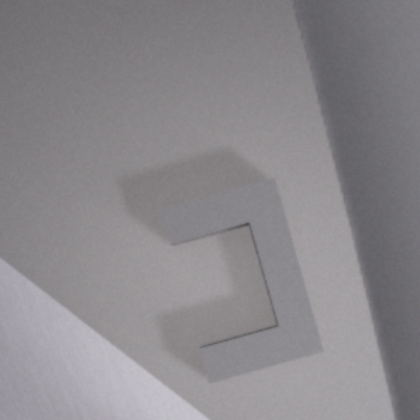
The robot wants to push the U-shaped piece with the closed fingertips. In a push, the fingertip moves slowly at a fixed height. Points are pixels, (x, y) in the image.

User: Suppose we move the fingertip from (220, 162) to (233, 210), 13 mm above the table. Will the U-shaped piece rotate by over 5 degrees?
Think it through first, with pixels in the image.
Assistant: In the image, it goes mostly down.
The center of mass is at (254, 277).
The push's line passes through the center of mass.
Pushing down, through the center of mass, slides it with almost no turn.
Answer: No.
